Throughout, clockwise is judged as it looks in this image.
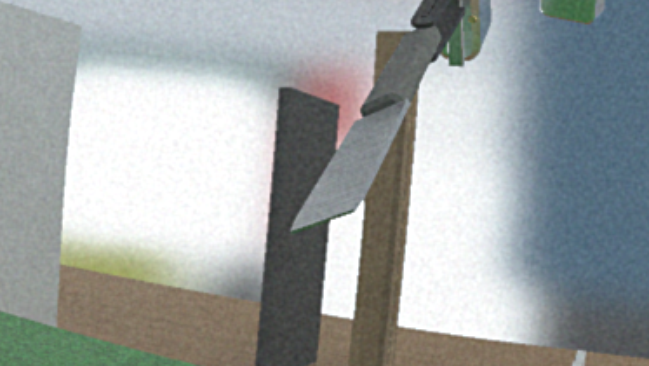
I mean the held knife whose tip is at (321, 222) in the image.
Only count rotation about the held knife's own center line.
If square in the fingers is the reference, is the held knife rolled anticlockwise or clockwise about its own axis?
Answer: Anticlockwise

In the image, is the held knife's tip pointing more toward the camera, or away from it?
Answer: Toward
